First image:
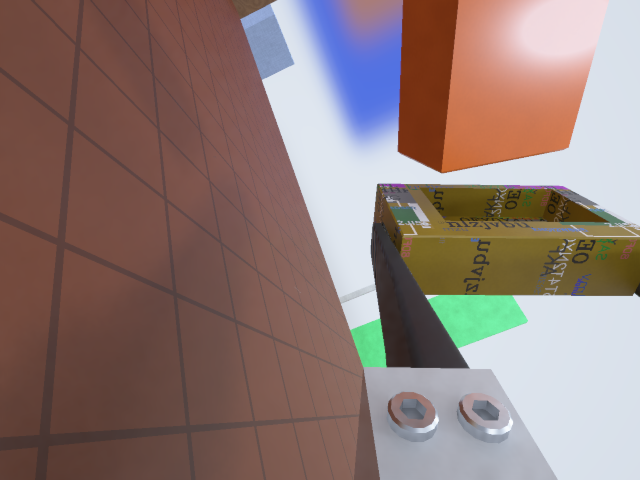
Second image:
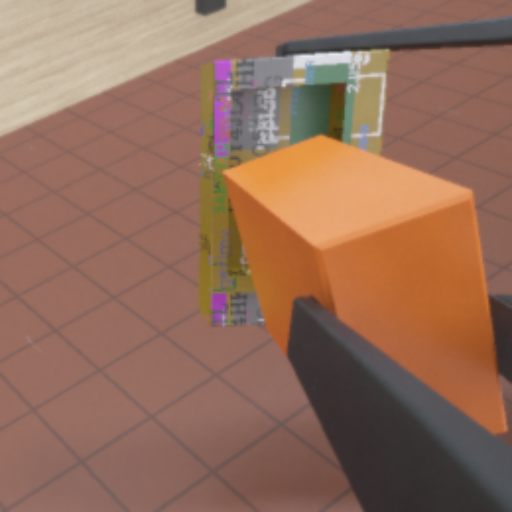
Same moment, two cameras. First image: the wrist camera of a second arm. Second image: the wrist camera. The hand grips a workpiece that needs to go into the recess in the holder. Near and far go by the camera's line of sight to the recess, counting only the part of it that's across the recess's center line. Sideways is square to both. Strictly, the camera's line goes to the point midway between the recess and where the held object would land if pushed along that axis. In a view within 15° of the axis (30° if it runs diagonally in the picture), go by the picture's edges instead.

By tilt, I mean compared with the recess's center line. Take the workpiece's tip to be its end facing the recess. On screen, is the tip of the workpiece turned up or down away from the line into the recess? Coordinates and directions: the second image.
up
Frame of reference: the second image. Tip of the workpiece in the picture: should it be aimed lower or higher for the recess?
lower
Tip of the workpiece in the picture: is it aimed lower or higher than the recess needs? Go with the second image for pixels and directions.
higher
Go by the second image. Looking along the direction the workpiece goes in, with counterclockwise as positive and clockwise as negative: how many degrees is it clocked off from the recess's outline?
17.4°
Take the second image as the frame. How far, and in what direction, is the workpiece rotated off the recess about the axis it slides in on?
17.4 degrees counterclockwise
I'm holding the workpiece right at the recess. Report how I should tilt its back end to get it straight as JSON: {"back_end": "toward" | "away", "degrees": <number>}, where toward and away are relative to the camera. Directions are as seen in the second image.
{"back_end": "toward", "degrees": 3.6}
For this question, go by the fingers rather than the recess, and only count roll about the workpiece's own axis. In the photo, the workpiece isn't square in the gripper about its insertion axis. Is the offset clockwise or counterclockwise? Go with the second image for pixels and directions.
Counterclockwise
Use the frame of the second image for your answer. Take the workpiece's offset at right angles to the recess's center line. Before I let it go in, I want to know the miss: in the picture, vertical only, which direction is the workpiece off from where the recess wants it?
Down
